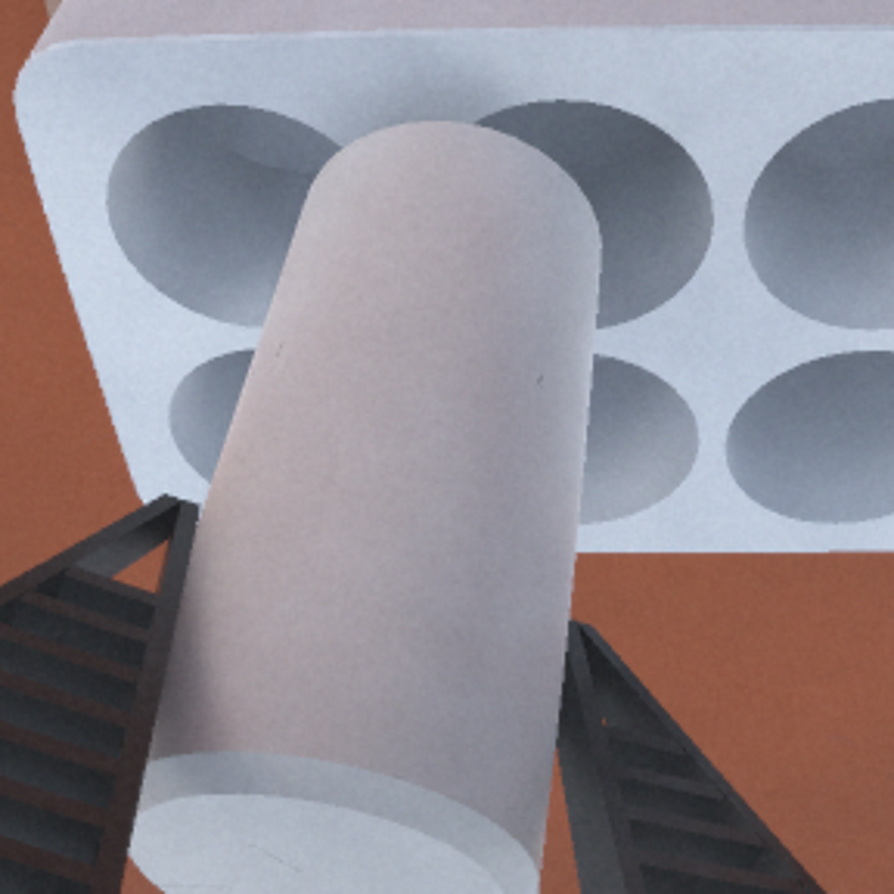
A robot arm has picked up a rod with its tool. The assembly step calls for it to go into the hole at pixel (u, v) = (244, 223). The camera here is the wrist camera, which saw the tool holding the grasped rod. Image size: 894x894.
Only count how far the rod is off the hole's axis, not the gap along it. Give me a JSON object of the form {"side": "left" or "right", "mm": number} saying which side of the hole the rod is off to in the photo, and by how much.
{"side": "right", "mm": 21.7}
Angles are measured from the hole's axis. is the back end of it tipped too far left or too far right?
left
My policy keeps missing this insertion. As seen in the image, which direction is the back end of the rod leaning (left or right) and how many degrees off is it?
Left, 2 degrees
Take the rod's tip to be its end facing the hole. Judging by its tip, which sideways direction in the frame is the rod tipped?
Right
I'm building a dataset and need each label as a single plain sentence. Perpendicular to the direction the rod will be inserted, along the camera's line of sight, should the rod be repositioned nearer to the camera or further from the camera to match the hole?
It should be repositioned further from the camera.
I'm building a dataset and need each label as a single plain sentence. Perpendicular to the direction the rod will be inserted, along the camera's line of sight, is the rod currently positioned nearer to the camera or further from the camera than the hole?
It is positioned nearer to the camera.
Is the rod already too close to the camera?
Yes
